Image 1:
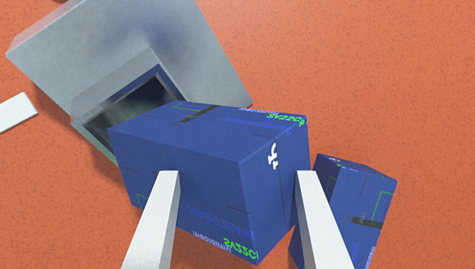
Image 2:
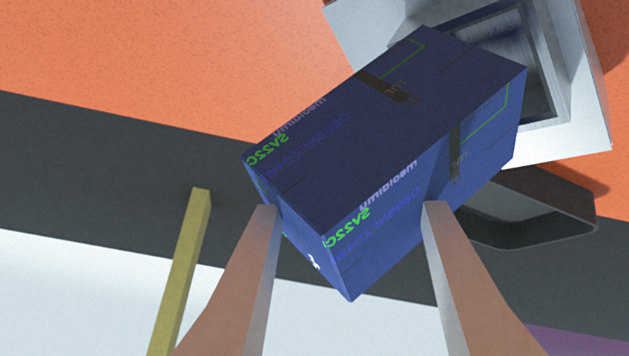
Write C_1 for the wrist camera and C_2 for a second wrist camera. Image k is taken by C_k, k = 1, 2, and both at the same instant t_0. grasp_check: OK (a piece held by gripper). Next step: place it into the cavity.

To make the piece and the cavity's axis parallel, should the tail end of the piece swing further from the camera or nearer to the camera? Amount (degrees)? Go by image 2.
18° nearer
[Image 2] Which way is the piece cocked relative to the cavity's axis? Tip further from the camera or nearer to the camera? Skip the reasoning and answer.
nearer
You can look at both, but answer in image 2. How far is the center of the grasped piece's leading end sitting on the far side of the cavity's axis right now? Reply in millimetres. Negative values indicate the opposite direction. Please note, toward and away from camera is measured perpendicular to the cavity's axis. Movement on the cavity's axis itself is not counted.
-4.6
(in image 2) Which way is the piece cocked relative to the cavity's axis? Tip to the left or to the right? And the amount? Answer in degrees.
27° right
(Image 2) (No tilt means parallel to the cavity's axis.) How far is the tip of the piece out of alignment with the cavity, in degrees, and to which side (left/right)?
27 degrees, right
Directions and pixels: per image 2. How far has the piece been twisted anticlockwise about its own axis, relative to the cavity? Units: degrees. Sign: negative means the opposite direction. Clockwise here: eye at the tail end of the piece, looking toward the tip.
-26
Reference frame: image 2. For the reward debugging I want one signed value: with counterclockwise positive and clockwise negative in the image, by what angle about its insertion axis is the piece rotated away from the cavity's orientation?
-26°
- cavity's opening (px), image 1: [146, 128]
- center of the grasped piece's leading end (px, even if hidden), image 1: [153, 150]
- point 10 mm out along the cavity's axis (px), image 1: [149, 138]
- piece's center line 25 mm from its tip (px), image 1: [183, 159]
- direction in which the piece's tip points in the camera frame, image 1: [-0.76, -0.14, 0.64]
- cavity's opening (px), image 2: [475, 82]
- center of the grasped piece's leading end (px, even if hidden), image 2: [470, 91]
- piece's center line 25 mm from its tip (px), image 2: [422, 130]
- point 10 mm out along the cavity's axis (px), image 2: [471, 95]
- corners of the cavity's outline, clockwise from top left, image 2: [403, 53], [516, 10], [551, 114], [443, 139]
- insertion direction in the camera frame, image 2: [0.40, -0.62, 0.67]
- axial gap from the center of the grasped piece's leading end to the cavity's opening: 15.4 mm
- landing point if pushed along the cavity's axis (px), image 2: [476, 71]
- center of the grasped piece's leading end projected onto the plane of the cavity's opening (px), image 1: [148, 135]
